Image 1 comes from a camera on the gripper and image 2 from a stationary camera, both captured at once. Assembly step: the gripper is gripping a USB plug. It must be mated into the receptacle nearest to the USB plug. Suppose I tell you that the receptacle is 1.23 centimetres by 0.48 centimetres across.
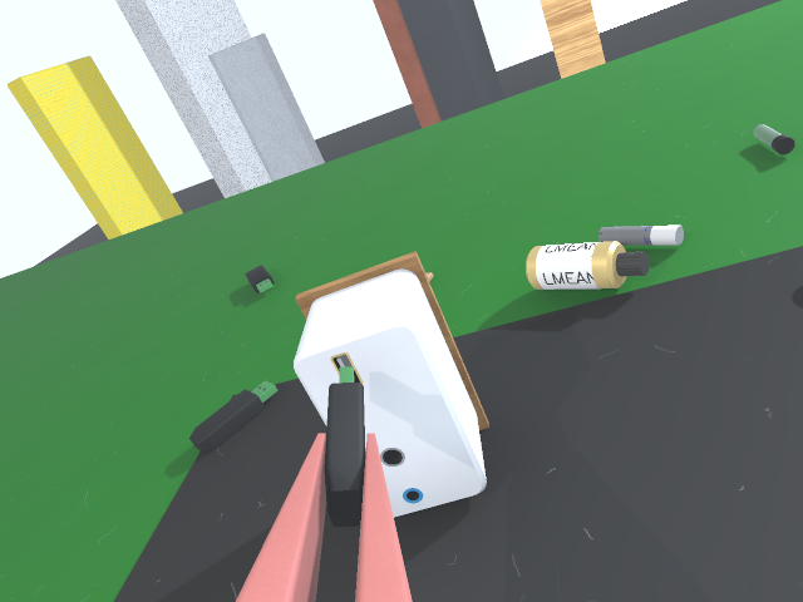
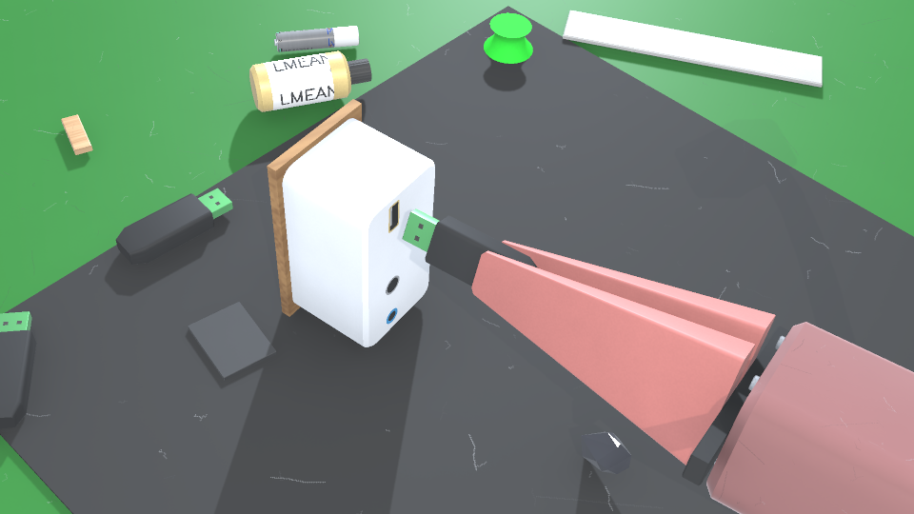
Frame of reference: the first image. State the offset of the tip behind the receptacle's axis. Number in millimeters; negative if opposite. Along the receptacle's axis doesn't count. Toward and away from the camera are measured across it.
-0.2

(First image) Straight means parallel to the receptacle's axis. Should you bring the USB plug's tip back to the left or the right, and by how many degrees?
The right, 5°

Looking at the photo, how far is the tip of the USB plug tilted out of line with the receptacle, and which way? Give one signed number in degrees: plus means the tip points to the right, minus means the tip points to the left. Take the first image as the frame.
-5°

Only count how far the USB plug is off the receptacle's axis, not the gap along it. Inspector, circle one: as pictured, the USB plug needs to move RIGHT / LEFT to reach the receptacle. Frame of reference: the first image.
Left

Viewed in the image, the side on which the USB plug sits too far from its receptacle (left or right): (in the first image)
Right

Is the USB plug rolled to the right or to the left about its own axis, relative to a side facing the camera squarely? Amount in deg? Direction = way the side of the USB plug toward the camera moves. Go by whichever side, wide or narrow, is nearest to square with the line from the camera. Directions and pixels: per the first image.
2° left

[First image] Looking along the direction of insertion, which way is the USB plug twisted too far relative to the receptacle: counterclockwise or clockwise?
clockwise
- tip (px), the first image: (347, 382)
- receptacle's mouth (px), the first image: (346, 370)
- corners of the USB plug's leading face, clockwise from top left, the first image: (339, 366), (353, 366), (354, 397), (341, 397)
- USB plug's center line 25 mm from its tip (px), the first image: (346, 434)
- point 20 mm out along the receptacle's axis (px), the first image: (340, 408)
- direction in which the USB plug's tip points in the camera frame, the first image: [-0.06, -0.47, 0.88]
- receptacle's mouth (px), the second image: (393, 216)
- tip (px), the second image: (408, 223)
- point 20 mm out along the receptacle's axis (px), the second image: (437, 241)
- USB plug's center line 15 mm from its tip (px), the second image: (443, 241)
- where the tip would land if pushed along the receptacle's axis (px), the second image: (395, 216)
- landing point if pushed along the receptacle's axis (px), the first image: (349, 370)

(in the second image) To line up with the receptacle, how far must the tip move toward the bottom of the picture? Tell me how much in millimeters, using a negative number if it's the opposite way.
0.4

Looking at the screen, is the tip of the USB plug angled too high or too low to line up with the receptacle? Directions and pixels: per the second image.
Too low

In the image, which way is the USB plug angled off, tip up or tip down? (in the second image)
Tip down
